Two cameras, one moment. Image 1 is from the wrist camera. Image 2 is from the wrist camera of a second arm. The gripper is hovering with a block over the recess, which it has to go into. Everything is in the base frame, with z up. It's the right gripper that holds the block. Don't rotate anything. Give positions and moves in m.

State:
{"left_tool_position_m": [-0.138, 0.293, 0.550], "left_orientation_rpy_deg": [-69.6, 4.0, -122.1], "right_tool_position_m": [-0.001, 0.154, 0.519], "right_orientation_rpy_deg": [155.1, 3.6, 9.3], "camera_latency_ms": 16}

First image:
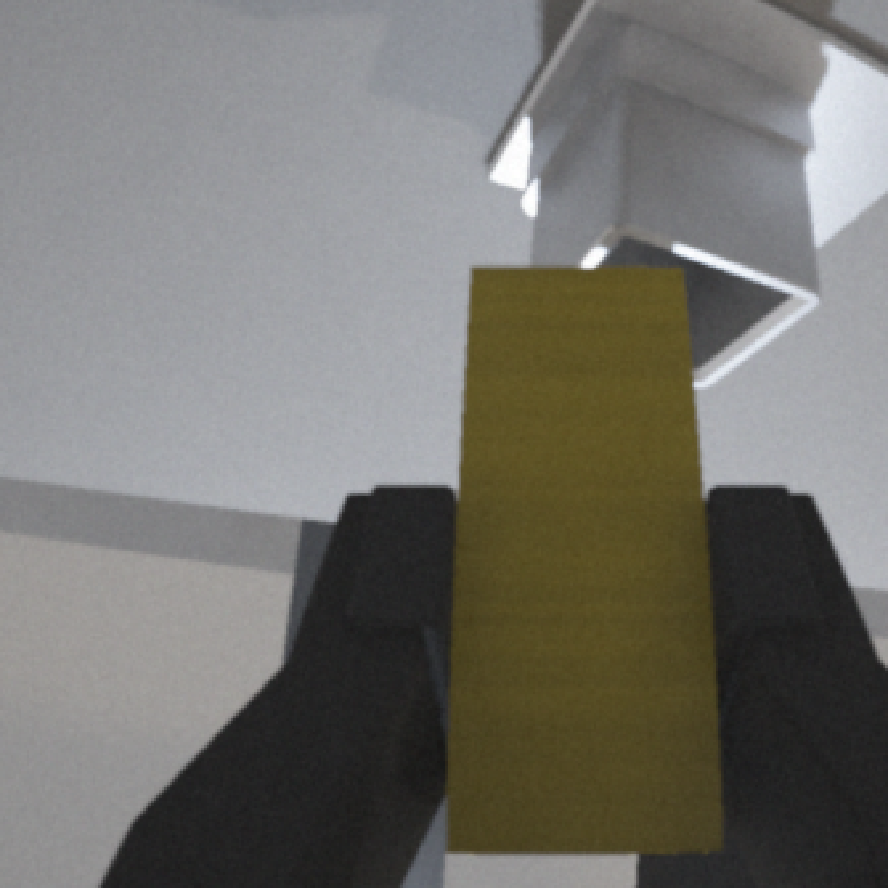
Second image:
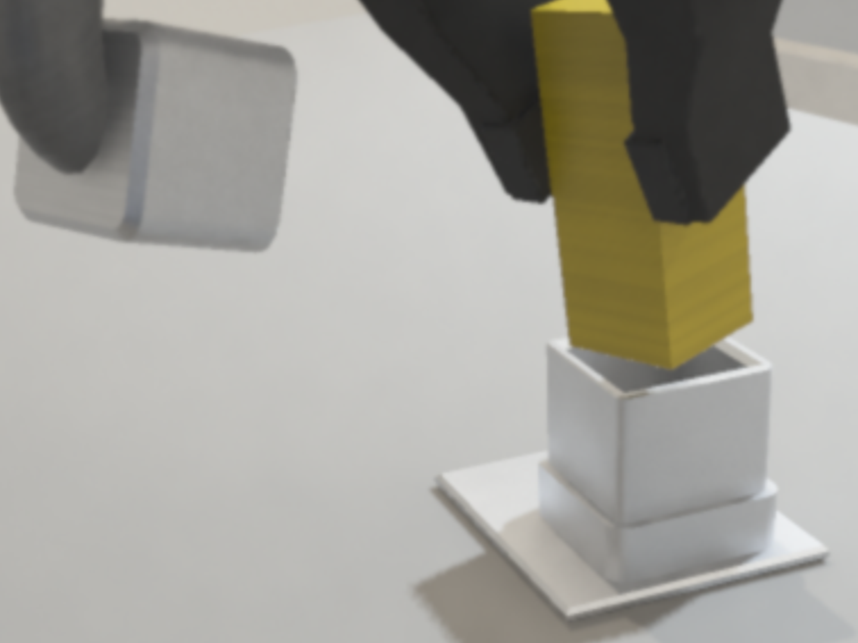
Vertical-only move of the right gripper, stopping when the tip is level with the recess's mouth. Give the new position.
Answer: [-0.001, 0.154, 0.508]
